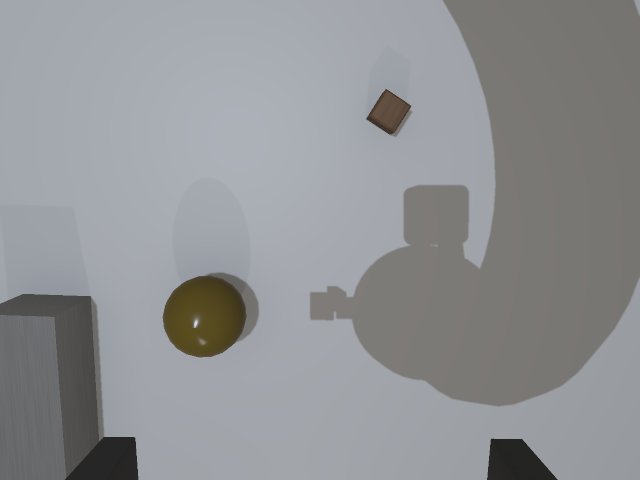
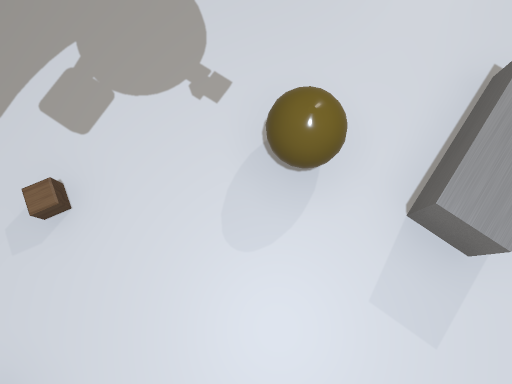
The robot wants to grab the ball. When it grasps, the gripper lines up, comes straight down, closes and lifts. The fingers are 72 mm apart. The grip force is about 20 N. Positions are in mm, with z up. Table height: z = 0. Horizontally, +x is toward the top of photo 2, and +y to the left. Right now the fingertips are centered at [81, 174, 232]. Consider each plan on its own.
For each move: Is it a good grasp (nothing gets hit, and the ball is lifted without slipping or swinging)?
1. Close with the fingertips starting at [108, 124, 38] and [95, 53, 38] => No
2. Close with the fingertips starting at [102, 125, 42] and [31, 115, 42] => No
